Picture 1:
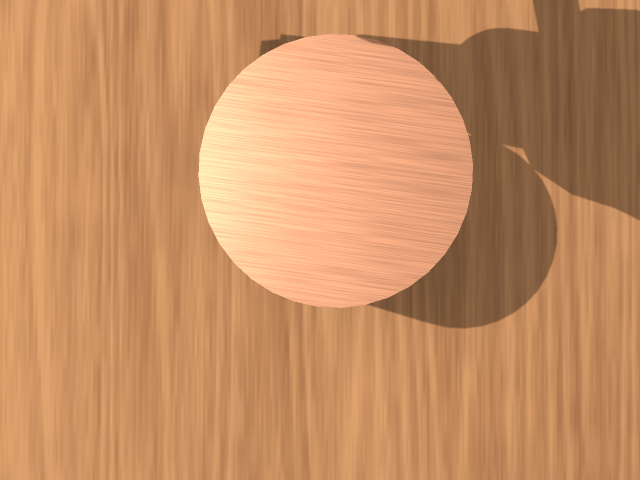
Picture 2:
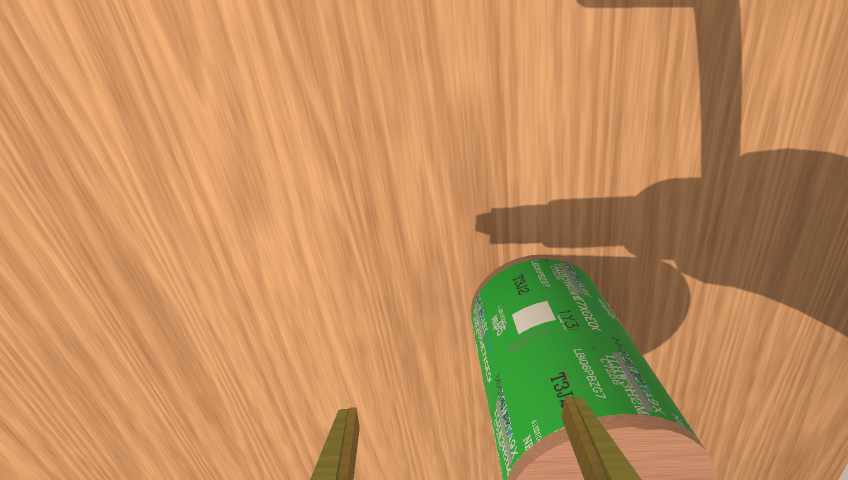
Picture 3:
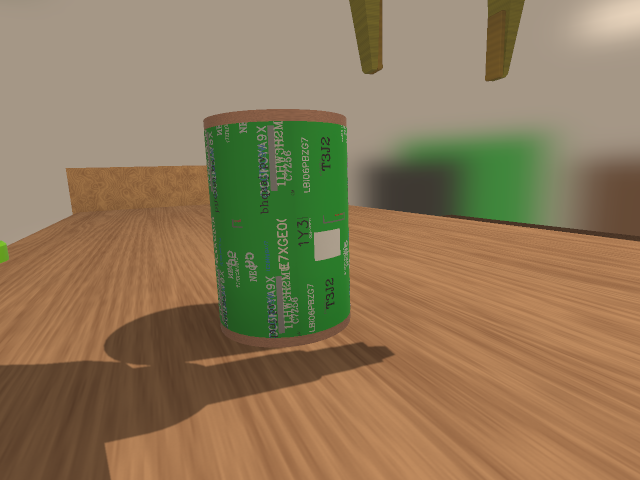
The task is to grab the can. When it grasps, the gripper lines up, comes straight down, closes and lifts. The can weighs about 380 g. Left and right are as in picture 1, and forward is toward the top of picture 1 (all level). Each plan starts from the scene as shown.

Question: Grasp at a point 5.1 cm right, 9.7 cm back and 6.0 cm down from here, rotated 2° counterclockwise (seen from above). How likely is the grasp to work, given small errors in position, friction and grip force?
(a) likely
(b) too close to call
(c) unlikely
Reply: c

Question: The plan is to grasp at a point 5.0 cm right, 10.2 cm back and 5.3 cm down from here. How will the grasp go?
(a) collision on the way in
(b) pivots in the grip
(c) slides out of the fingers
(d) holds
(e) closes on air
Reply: c

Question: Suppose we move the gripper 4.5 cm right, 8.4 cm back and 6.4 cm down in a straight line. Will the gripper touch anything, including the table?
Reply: Yes.
